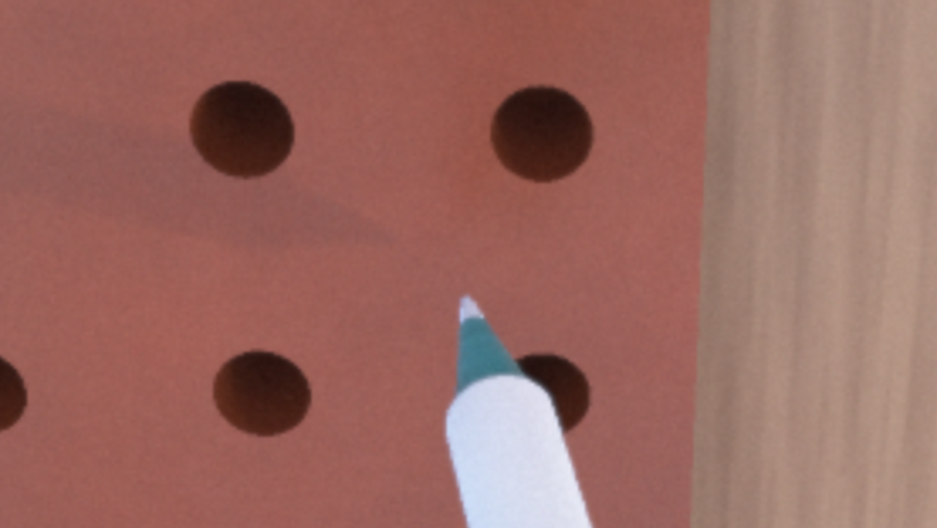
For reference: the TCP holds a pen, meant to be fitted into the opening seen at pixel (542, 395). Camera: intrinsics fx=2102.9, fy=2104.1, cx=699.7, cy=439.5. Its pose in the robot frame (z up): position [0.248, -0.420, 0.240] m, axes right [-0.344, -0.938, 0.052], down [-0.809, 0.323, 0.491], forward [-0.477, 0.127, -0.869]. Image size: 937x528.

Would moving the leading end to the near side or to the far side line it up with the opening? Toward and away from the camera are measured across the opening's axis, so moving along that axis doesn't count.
Far side
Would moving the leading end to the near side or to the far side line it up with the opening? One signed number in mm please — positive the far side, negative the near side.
16.1
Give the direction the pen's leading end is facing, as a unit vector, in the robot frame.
[0.16, 0.14, -0.98]
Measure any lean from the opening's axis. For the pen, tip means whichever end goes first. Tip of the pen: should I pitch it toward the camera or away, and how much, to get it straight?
Away, 5°
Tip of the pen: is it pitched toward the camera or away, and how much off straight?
Toward, 5°
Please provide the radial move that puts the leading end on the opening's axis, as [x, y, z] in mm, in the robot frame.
[-18.5, -1.0, 0.0]
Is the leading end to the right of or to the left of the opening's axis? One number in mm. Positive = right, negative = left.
-9.0
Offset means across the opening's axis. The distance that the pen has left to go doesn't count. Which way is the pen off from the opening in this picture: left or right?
left
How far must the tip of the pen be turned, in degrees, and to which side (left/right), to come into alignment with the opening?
11 degrees, right
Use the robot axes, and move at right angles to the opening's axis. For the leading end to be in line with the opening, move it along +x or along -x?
-x
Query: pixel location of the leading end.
(466, 300)
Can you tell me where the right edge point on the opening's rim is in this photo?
(590, 399)
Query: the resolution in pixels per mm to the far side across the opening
7.7
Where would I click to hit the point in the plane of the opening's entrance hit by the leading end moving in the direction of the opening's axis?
(470, 262)
